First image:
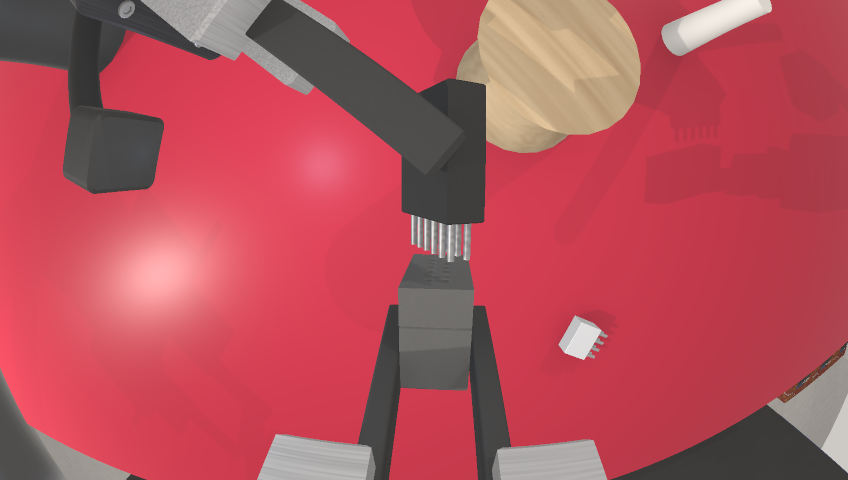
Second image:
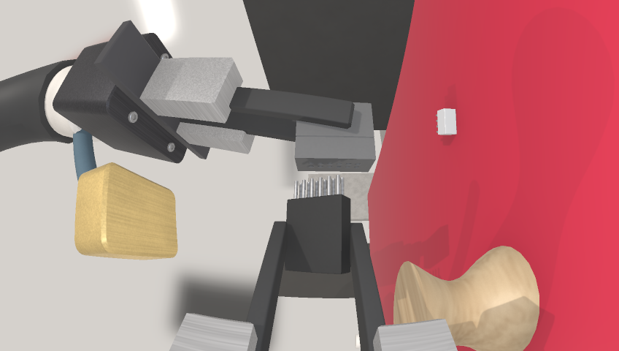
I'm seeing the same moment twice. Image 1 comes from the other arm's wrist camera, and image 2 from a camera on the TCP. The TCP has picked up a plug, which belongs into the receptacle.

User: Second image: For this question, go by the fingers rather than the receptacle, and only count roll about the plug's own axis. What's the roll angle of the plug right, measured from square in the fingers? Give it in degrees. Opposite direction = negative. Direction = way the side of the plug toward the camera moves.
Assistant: -29
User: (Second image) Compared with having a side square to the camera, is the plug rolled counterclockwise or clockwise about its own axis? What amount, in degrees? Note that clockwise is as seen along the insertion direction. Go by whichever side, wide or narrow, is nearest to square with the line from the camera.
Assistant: Counterclockwise, 29°
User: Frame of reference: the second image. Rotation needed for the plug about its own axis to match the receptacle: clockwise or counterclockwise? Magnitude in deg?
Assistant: Clockwise, 29°
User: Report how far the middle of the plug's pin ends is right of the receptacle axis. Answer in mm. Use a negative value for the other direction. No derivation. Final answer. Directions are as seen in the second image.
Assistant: -5.9
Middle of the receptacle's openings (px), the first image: [438, 268]
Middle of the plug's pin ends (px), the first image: [437, 250]
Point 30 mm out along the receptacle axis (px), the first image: [440, 137]
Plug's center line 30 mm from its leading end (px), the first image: [439, 108]
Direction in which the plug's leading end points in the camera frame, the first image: [-0.01, 0.98, 0.20]
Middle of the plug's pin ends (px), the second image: [318, 179]
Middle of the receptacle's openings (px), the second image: [334, 165]
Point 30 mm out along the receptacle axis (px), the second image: [334, 246]
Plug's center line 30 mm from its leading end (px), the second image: [317, 262]
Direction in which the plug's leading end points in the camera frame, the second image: [0.03, -0.96, 0.29]
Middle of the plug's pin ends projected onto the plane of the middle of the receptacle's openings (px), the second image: [318, 165]
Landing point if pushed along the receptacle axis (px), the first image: [437, 276]
